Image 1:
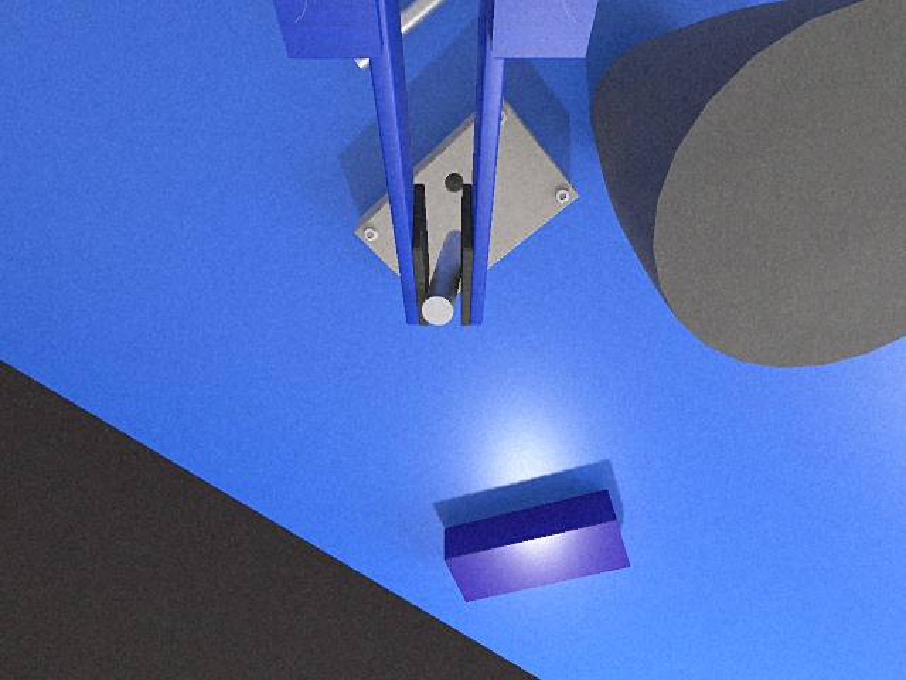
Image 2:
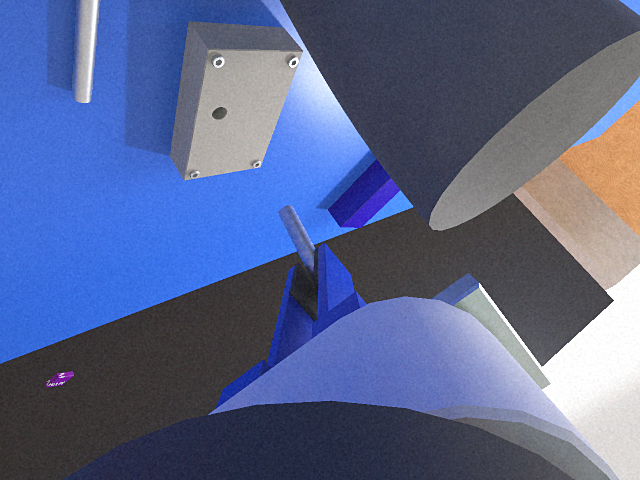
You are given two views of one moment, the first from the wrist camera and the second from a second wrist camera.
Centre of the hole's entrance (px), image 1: (454, 182)
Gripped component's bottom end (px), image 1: (455, 241)
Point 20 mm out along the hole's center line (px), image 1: (454, 195)
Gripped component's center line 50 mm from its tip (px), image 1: (439, 303)
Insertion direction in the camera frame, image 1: [0.00, -0.51, 0.86]
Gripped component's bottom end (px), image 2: (285, 210)
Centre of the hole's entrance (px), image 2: (219, 113)
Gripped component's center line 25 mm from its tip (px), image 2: (308, 253)
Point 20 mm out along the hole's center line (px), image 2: (236, 139)
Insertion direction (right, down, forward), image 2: [-0.53, -0.77, 0.35]
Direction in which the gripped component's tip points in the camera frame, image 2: [-0.44, -0.81, 0.38]
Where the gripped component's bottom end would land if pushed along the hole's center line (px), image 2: (221, 113)
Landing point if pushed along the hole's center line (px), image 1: (455, 184)
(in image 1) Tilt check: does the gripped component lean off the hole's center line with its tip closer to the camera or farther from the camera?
Farther
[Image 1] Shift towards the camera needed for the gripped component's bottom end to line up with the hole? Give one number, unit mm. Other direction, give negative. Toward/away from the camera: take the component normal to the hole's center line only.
1
